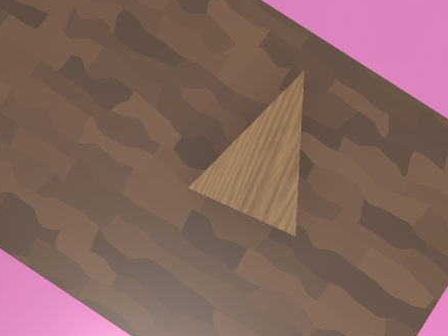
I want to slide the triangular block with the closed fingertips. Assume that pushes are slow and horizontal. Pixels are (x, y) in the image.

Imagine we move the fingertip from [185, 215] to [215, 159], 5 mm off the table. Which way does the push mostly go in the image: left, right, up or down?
up

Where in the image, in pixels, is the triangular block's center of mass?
[261, 164]

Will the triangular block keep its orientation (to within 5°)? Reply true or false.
false
